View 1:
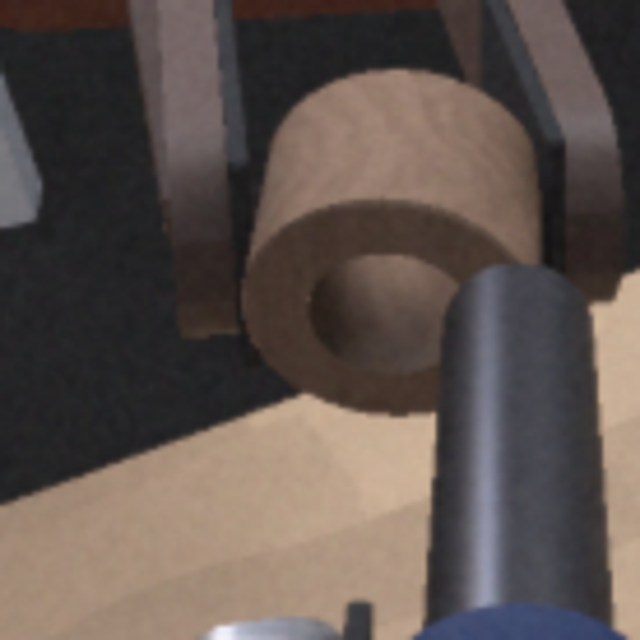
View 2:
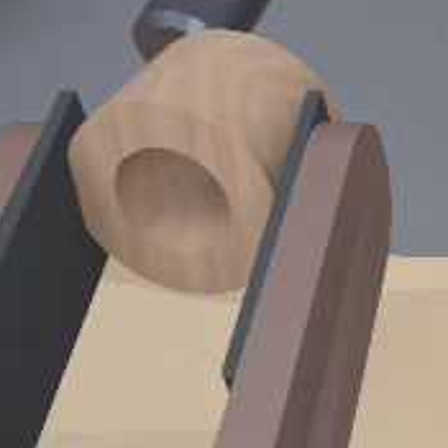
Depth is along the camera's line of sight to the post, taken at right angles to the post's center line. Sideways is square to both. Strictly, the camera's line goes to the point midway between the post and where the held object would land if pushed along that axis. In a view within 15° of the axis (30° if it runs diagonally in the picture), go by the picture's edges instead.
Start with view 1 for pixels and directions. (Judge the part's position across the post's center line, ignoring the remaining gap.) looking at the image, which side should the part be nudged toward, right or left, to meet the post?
right
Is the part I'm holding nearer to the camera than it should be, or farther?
It's farther than it should be.
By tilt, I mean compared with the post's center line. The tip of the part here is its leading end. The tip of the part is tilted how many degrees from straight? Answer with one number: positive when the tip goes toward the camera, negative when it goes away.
-14.4°
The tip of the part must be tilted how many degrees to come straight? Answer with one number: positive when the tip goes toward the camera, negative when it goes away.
+14.4°
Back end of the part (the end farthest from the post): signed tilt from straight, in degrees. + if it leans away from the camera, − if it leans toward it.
-14.4°
